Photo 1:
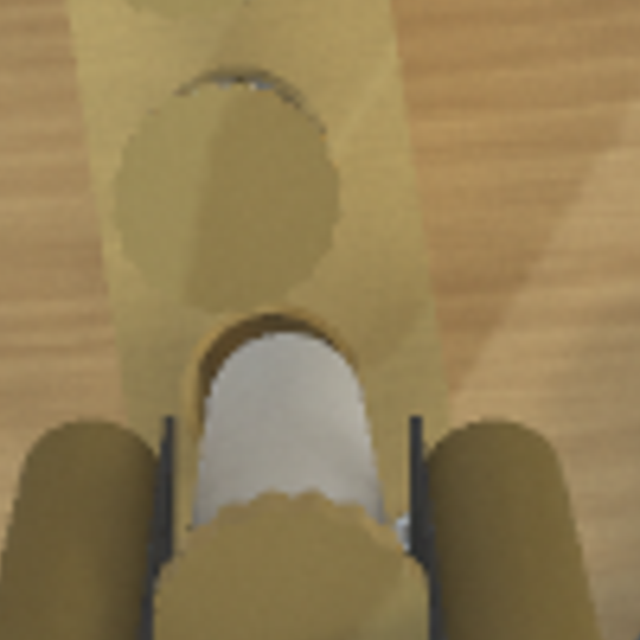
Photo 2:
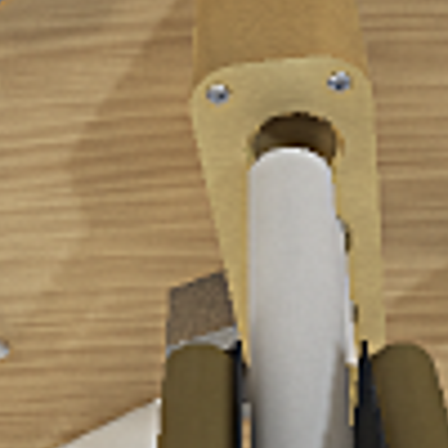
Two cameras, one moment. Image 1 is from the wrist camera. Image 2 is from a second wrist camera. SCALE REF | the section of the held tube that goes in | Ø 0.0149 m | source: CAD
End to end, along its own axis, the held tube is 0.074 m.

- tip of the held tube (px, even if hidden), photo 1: [285, 409]
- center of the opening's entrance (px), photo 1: [272, 395]
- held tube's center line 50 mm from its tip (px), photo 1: [289, 553]
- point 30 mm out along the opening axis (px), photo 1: [270, 463]
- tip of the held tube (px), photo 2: [289, 176]
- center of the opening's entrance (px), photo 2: [295, 150]
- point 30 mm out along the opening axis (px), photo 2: [302, 272]
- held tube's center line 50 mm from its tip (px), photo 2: [300, 407]
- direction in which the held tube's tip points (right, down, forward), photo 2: [0.01, -0.81, 0.58]
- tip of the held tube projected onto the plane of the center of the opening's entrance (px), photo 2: [288, 150]
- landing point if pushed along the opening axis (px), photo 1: [285, 395]
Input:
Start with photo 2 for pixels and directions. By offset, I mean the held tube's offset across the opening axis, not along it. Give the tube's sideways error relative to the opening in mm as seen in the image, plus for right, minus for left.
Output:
-1.3 mm
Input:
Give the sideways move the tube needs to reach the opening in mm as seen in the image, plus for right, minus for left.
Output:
+1.3 mm
